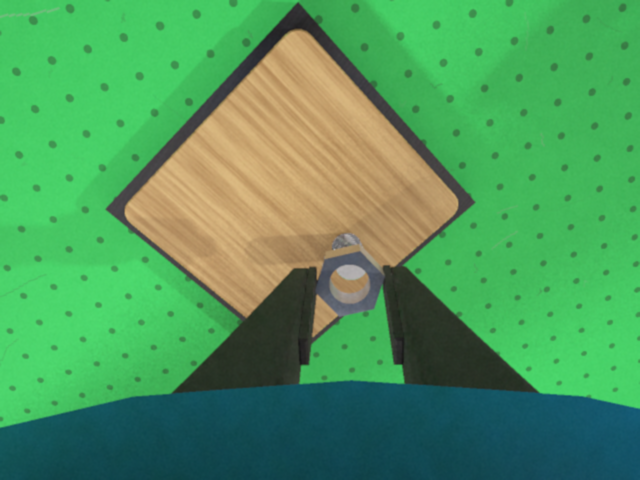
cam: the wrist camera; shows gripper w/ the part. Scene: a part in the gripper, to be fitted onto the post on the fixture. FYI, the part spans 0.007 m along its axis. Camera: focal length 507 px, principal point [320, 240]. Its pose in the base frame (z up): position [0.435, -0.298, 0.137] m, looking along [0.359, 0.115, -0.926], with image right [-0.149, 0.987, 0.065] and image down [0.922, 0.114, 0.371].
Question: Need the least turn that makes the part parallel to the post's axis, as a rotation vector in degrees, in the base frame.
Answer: [-8, 8, 0]
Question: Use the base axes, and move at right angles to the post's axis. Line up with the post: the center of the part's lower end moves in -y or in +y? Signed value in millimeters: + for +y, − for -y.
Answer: 2.1
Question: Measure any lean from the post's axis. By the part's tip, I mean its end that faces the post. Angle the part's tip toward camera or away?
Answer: toward
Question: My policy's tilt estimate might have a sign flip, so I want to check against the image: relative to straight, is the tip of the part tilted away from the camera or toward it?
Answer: The tip is tilted away from the camera.
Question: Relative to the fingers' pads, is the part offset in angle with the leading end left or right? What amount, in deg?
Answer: 0°
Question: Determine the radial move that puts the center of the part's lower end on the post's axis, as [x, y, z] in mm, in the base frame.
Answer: [1.9, 2.1, 0.0]
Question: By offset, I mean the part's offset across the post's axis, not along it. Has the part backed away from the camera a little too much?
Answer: No
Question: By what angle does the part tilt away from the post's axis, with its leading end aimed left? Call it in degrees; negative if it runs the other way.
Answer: -4
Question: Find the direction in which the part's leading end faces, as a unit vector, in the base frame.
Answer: [0.15, 0.14, -0.98]
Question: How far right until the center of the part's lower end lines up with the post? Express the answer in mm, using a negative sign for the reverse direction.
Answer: 1.2
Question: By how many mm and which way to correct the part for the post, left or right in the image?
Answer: 1.2 mm right
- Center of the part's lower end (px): [349, 275]
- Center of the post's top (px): [352, 266]
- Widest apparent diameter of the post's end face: 32 px
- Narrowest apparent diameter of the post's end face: 29 px
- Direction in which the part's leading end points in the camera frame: [0.05, -0.21, 0.98]
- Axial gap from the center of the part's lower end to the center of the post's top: 9.4 mm
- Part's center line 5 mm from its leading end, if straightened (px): [352, 285]
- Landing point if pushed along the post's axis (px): [344, 257]
